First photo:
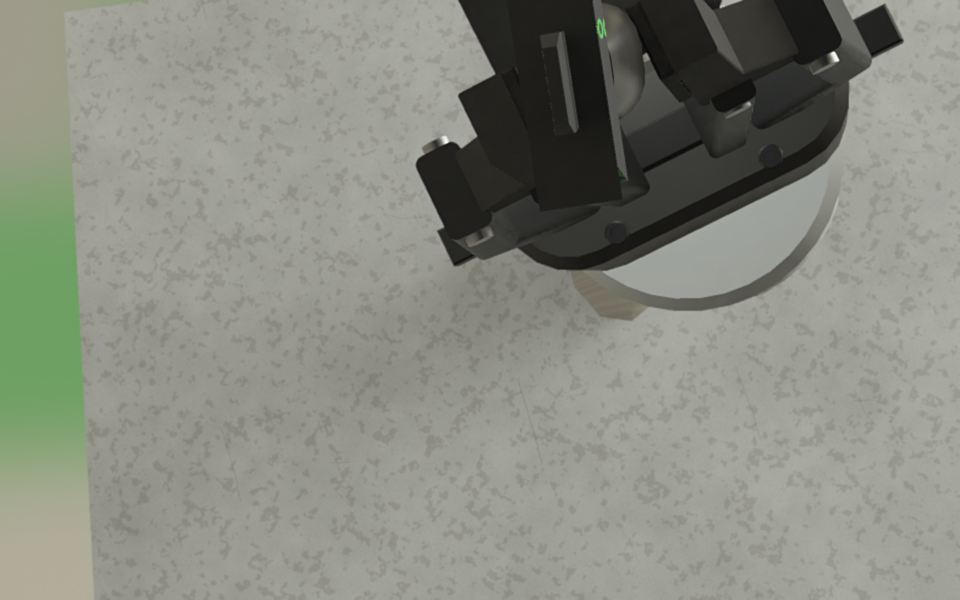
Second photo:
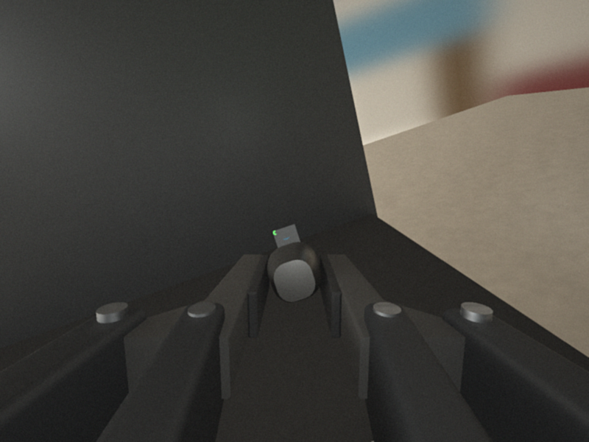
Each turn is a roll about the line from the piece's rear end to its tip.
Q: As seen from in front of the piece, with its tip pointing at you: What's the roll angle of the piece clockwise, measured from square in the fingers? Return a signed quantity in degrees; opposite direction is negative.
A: 18.2
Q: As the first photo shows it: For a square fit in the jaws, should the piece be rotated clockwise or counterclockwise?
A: Counterclockwise
